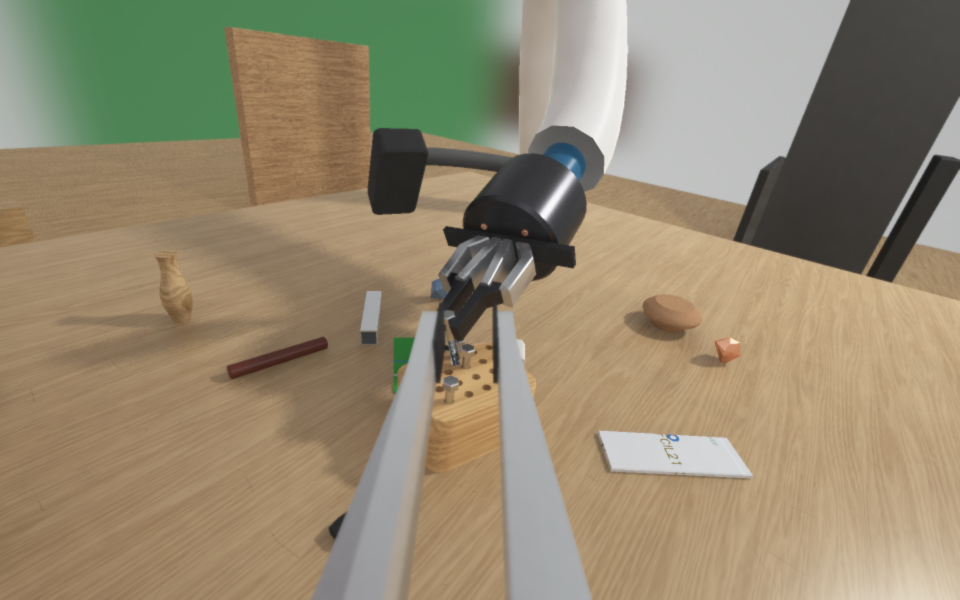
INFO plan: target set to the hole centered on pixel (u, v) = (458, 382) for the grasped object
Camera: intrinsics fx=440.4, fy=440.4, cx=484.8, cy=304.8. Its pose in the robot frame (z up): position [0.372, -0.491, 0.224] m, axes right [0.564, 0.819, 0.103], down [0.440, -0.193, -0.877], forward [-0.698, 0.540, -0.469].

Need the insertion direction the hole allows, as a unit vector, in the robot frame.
[0.00, 0.00, -1.00]
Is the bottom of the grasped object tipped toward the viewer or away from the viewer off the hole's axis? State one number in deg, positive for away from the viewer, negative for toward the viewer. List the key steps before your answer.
Bottom at (455, 363)
30 mm back along its center line: (449, 328)
If it were straight, that would be at (459, 326)
The difference has a component of 1.8 px toward the viewer
At about 0.8 px/mm, that's 1.8 / 0.8 = 2.2 mm
Its top leans asin(2.2 / 30) = 4° that way, so its bottom points away from the viewer
Answer: +4
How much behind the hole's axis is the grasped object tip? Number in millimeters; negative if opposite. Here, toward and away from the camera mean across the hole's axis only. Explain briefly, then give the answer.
Bottom at (455, 363), hole at (458, 382)
Gap along the axis ≈ 1.7 mm
Pushed straight in, it lands at (455, 365)
Its miss has a component of 17.0 px away from the viewer
Scale that way ≈ 0.91 px/mm
Offset = 17.0 / 0.91 = 18.7 mm
Answer: +18.7
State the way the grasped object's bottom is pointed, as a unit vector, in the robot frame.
[0.05, 0.21, -0.98]
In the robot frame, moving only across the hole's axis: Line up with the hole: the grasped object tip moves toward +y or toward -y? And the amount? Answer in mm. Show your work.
Move to the right ≈ 2.6 mm, along [0.57, 0.82, 0.00]
Move away from the viewer ≈ -18.6 mm, along [-0.82, 0.57, 0.00]
y: 2.6 × 0.82 + -18.6 × 0.57 = -8.5 mm
Answer: 8.5 mm -y
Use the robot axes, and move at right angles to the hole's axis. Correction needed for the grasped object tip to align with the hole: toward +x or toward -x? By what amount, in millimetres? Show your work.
Move to the right ≈ 2.6 mm, along [0.57, 0.82, 0.00]
Move away from the viewer ≈ -18.6 mm, along [-0.82, 0.57, 0.00]
x: 2.6 × 0.57 + -18.6 × -0.82 = 16.7 mm
Answer: 16.7 mm +x
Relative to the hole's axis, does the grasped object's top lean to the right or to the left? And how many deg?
11 deg left
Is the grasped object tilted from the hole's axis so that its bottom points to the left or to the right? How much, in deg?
11 deg right
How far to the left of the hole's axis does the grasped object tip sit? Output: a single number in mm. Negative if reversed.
+2.6
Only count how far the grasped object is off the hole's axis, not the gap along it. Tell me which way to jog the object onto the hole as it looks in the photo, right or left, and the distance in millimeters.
Right, 2.6 millimeters
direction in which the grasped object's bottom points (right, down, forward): [0.09, 0.84, 0.54]
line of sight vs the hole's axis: 52 deg
